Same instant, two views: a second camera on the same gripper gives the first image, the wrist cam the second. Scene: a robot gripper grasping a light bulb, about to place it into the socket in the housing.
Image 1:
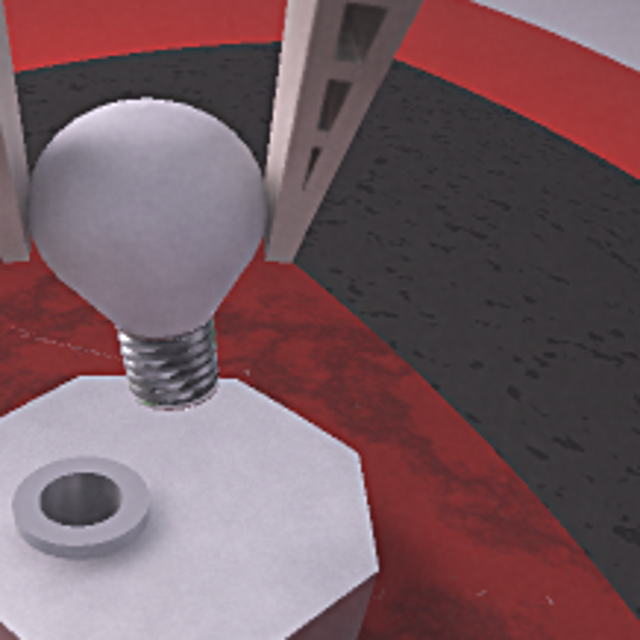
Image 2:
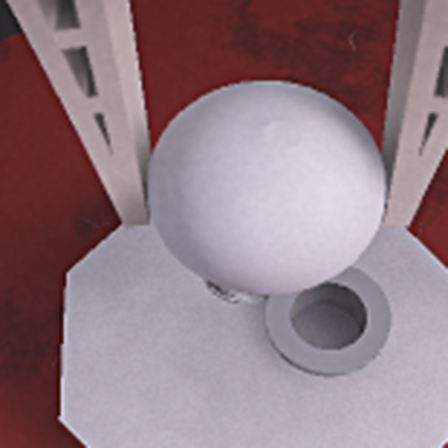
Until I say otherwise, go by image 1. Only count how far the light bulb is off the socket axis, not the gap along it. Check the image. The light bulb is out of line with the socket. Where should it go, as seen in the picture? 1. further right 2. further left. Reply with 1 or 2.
2
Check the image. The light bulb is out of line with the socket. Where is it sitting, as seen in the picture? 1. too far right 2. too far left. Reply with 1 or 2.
1
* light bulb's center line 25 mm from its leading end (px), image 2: (256, 220)
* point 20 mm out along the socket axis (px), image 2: (335, 288)
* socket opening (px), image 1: (80, 498)
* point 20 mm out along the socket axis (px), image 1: (74, 425)
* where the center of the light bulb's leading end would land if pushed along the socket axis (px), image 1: (171, 500)
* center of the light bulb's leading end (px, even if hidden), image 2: (242, 268)
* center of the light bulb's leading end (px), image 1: (174, 386)
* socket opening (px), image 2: (328, 315)
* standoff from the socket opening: 30.1 mm
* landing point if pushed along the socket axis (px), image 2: (245, 311)
